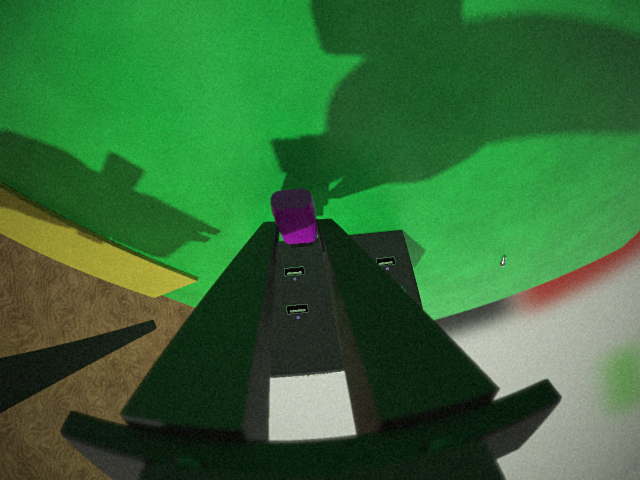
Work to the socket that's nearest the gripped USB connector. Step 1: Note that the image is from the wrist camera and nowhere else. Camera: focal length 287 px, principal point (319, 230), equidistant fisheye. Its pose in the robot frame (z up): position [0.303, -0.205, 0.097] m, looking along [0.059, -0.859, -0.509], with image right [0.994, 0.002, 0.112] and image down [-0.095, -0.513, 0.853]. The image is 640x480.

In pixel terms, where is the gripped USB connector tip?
(301, 243)
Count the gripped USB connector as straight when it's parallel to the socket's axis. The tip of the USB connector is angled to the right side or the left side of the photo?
It is angled to the right side.
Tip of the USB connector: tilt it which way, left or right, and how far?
3° to the left
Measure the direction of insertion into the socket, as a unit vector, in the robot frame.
[0.00, -1.00, 0.00]
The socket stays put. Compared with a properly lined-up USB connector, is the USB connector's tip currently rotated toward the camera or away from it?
The tip is rotated 9° away from the camera.
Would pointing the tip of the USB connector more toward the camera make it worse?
No
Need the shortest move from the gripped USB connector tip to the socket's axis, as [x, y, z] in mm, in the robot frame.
[-7.0, 0.0, -0.1]
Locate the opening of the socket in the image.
(294, 271)
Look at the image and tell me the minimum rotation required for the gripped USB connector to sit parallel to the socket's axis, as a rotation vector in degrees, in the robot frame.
[-9, 0, -3]
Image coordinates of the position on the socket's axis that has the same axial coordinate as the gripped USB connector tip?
(288, 244)
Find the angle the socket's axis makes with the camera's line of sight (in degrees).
23°
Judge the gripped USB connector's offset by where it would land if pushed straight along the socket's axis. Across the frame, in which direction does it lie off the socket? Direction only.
right
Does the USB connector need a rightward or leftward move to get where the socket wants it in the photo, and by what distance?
Leftward, 7.0 mm
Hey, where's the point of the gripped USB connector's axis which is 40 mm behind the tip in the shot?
(293, 210)
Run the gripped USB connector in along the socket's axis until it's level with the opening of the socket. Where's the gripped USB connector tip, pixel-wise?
(304, 270)
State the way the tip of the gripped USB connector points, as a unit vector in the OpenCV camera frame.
[0.03, 0.37, 0.93]
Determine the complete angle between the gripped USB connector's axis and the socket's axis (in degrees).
9°
